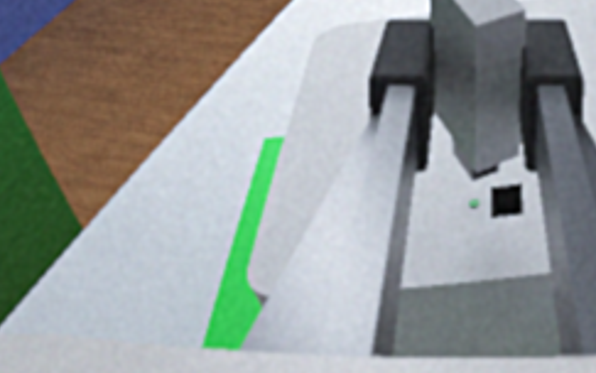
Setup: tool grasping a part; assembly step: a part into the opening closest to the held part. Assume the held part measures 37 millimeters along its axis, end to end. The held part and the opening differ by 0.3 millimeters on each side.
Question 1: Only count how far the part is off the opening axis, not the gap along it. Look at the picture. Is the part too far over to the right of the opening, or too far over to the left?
left
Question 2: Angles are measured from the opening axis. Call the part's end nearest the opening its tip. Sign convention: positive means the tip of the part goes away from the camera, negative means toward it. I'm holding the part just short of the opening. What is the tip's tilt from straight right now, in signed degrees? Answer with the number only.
8
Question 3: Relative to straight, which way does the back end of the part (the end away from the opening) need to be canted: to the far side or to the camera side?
Far side
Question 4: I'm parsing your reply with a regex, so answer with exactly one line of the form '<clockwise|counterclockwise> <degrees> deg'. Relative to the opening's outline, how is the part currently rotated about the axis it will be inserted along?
counterclockwise 28 deg
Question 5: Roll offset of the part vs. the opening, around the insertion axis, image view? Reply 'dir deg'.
ccw 28
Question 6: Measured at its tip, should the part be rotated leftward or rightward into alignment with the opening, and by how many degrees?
Rightward, 9°
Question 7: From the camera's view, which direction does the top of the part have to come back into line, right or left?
Left
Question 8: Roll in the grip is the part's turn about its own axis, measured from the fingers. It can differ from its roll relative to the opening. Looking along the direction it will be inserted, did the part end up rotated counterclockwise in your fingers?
Yes
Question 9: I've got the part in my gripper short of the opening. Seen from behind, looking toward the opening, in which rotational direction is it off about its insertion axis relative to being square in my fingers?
Counter-clockwise
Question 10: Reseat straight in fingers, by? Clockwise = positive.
+27°
